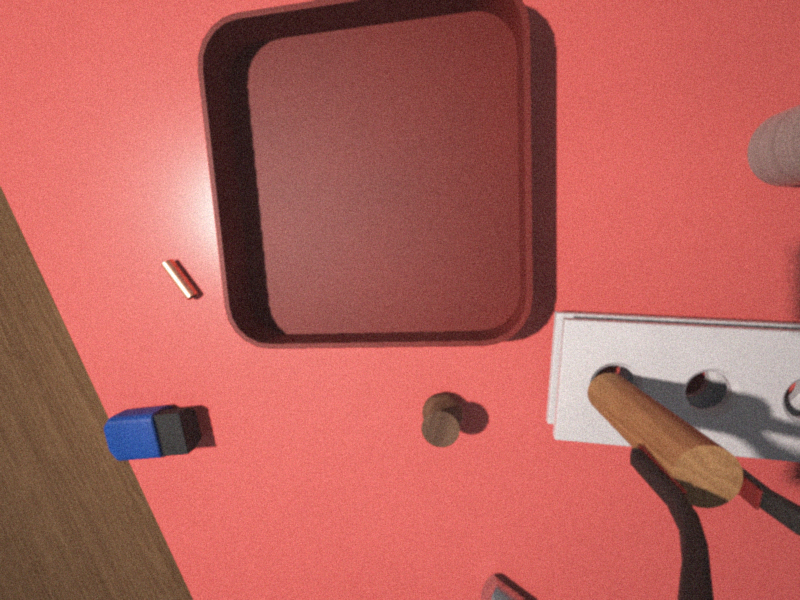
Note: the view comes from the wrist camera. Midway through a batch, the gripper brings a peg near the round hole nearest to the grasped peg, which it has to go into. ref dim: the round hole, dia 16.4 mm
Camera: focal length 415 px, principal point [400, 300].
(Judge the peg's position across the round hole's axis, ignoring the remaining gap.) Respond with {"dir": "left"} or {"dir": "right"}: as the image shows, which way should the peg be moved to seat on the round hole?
{"dir": "right"}
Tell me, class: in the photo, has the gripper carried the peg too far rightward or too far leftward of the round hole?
It has carried it too far leftward.
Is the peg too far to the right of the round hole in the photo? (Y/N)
N
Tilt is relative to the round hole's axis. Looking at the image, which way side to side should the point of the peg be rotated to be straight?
Right
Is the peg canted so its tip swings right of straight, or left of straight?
Left
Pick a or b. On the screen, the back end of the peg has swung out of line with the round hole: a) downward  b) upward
b
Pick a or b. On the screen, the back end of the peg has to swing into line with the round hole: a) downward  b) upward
a
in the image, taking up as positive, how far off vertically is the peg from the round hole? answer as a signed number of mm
-1.6 mm
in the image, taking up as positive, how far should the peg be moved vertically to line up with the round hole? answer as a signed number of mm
+1.6 mm
